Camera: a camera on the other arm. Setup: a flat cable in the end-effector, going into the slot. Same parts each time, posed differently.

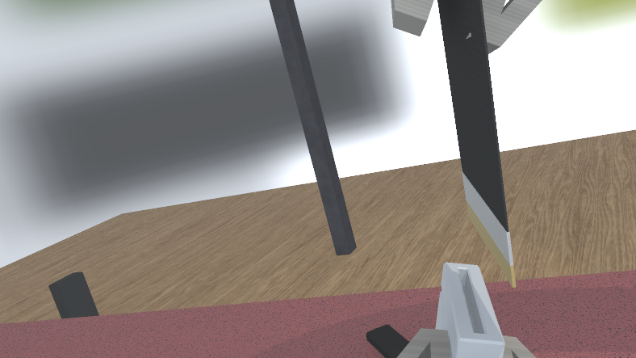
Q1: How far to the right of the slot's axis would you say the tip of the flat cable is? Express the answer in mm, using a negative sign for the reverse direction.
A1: 2.2
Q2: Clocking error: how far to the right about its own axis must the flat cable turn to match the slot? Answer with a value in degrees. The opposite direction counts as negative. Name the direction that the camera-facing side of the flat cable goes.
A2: -8
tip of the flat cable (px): [489, 248]
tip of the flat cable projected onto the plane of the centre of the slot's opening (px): [482, 297]
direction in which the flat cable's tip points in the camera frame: [0.19, 0.88, 0.43]

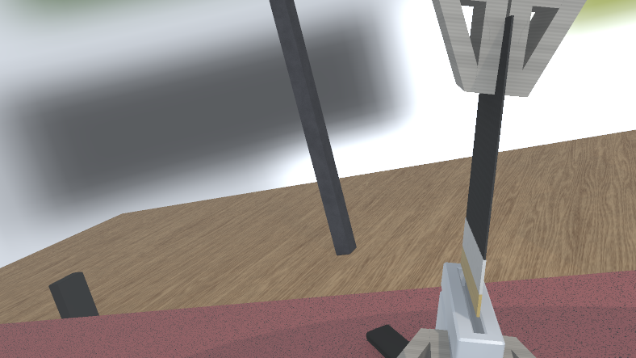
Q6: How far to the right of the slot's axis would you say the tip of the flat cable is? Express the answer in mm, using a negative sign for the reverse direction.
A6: -0.5
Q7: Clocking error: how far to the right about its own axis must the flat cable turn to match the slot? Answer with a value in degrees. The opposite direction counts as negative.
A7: 0
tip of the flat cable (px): [468, 287]
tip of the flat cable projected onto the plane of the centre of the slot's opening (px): [468, 290]
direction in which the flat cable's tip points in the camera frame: [-0.07, 0.96, 0.27]

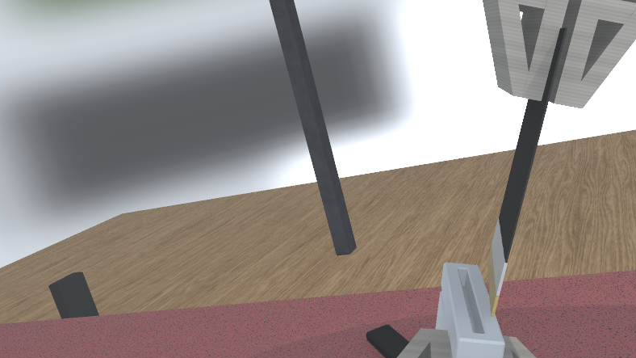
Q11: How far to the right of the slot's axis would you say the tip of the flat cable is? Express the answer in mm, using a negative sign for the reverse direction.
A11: 3.4
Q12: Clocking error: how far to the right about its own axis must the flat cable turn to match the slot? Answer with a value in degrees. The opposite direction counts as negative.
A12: 6
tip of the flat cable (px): [490, 286]
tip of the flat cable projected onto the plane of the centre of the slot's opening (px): [490, 287]
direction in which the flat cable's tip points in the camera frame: [-0.18, 0.94, 0.31]
